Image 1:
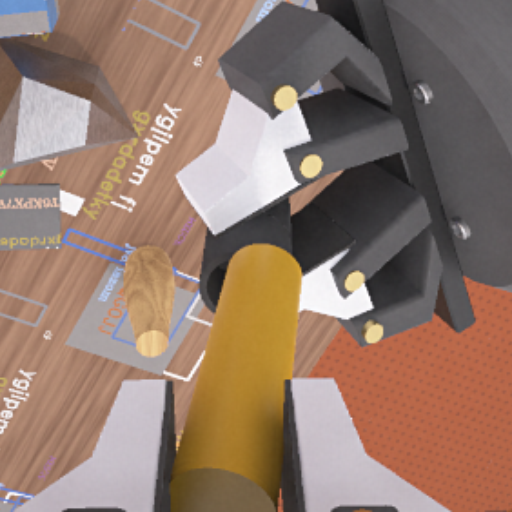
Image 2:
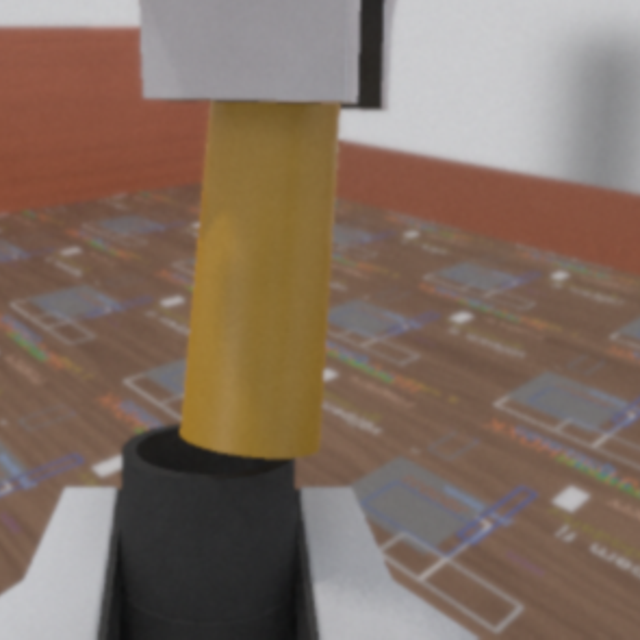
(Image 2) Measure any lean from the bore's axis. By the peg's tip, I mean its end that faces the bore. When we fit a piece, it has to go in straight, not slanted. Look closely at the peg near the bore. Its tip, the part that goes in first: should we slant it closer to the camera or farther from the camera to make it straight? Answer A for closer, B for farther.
B
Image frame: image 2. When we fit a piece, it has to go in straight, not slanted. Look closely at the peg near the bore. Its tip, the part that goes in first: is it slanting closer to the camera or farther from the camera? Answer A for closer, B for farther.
A
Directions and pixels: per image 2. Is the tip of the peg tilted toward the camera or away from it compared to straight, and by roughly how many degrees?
Toward the camera, 5°
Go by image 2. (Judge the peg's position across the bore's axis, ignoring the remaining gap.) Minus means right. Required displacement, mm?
4.1 mm
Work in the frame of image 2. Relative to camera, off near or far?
Near
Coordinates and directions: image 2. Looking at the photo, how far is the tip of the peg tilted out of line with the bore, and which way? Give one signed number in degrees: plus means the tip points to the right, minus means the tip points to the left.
-5°
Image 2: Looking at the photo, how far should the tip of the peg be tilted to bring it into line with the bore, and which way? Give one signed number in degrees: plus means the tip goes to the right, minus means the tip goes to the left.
5°
